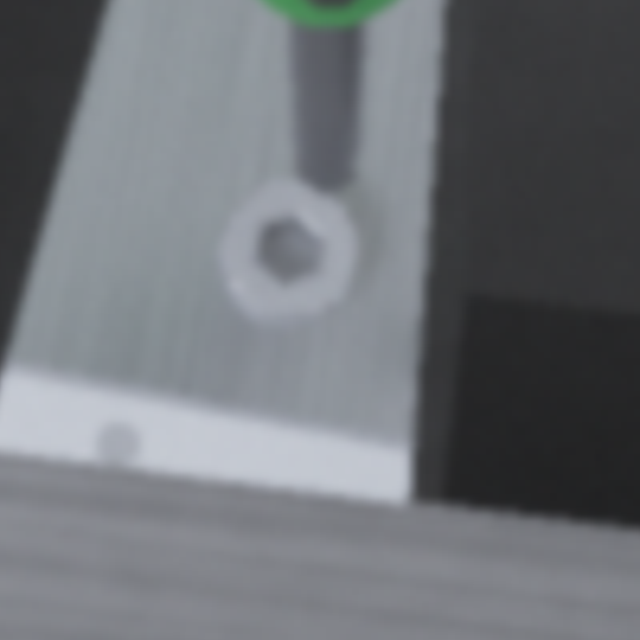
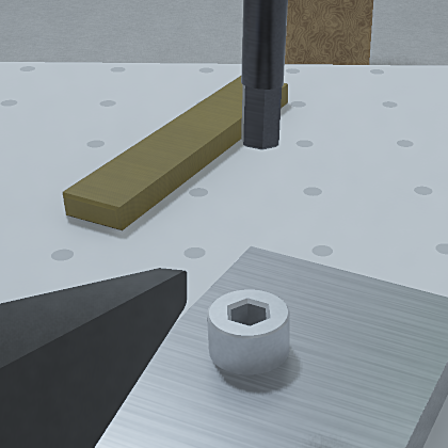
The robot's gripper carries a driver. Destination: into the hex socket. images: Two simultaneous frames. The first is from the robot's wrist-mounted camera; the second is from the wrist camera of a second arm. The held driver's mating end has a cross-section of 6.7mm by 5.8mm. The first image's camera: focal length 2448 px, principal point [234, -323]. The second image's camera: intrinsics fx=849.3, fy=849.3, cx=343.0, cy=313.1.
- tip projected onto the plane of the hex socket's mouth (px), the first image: [296, 223]
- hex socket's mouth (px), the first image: [290, 247]
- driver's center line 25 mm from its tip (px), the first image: [326, 107]
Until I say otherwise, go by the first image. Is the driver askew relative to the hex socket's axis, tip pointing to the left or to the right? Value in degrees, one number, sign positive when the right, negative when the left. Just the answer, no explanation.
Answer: 6
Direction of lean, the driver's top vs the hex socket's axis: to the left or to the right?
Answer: left
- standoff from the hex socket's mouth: 34.9 mm
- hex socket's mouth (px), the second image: [248, 311]
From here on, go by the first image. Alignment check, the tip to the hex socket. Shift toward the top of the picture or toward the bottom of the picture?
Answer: down
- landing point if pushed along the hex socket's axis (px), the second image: [261, 315]
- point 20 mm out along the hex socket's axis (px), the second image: [246, 219]
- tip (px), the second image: [259, 143]
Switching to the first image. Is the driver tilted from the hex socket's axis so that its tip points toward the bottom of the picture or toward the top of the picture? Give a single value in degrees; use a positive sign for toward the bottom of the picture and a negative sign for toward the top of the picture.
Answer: 1
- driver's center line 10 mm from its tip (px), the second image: [262, 83]
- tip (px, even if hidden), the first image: [326, 165]
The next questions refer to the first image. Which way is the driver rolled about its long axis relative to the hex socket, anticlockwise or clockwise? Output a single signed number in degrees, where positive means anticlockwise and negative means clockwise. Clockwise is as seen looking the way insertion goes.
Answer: 3
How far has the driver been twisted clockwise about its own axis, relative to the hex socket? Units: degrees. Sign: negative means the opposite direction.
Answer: -3
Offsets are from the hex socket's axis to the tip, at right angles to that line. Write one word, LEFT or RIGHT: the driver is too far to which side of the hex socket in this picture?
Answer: RIGHT
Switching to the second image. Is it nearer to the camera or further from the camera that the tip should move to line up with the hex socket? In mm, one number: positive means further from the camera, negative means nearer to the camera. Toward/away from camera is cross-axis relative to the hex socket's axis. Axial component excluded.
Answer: 1.4
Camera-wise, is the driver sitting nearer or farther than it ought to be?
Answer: nearer
